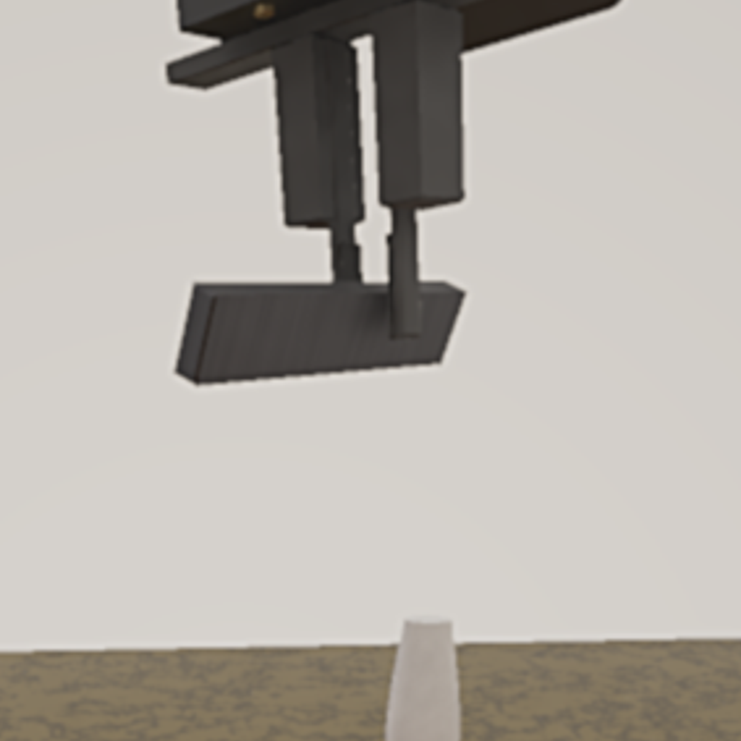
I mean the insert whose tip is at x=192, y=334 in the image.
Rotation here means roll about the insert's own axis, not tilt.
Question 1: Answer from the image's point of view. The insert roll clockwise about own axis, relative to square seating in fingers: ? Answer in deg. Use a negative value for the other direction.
26.6
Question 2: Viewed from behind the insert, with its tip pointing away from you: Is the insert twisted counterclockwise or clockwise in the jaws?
Counterclockwise
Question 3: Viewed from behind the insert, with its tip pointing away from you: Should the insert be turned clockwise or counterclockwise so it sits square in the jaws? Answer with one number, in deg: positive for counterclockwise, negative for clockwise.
-26.6
